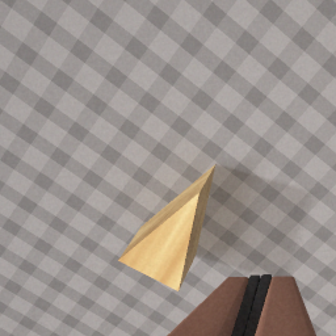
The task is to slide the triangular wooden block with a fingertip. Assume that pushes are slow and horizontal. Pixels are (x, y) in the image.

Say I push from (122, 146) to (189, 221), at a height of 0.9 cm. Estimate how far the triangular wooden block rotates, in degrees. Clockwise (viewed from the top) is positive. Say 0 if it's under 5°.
38
